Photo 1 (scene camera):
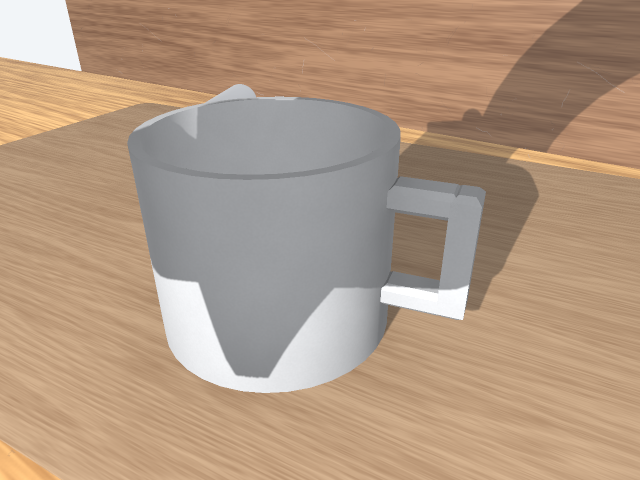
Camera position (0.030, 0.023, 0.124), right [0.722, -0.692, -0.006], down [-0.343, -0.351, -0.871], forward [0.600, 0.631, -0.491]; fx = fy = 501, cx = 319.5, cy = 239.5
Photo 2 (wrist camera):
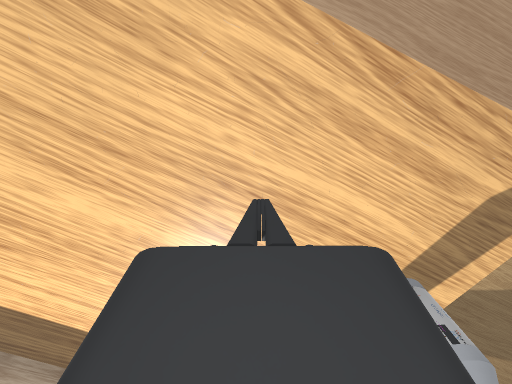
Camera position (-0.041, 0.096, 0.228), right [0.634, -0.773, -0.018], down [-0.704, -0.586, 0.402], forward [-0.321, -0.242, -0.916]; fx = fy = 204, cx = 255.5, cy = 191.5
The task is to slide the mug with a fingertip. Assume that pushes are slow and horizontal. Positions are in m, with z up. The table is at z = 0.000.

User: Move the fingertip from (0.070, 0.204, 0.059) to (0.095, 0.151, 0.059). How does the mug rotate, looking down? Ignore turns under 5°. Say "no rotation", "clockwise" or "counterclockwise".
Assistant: counterclockwise
